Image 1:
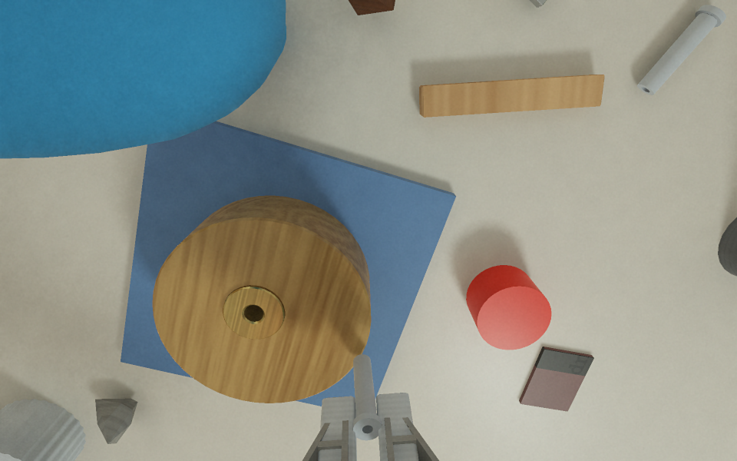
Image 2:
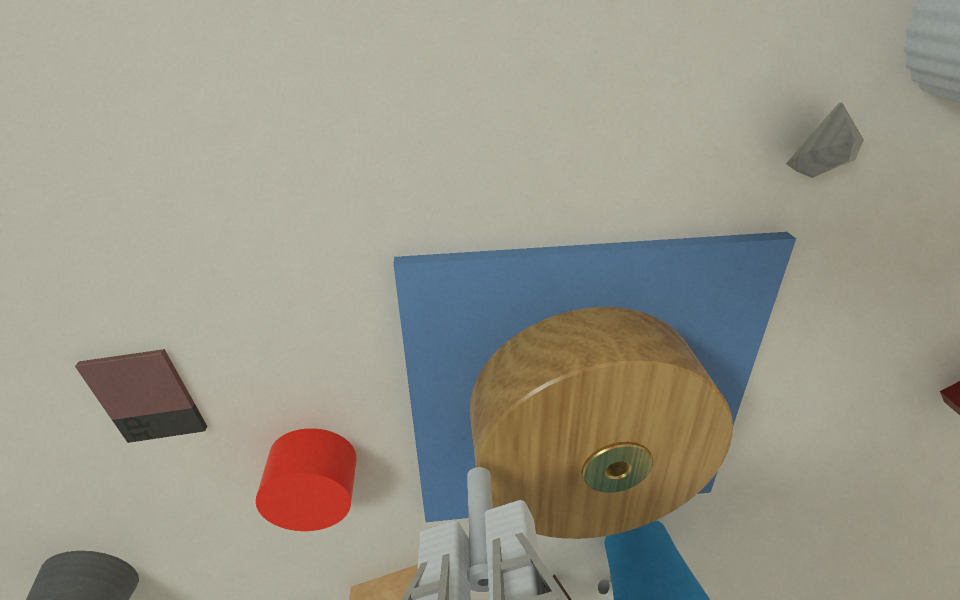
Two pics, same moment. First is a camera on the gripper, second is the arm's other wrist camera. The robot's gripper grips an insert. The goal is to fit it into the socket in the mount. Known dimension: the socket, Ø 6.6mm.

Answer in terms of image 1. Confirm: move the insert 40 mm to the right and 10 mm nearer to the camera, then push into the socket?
Not yet. That move goes the wrong way. Tilt the insert's rear end 3° to the left, pivoting on its tip. Move the insert 40 mm to the left and 10 mm nearer to the camera. Then push it straight in.
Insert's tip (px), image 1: (361, 361)
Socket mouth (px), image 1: (253, 314)
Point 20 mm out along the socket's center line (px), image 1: (236, 352)
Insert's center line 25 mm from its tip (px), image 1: (366, 418)
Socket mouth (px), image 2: (618, 470)
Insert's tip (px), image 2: (478, 474)
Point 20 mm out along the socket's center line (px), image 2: (643, 534)
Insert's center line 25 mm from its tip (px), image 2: (483, 564)
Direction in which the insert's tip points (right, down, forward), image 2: [-0.05, -0.55, 0.83]
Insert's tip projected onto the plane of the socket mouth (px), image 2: (478, 468)
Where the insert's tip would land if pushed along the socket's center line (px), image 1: (361, 357)
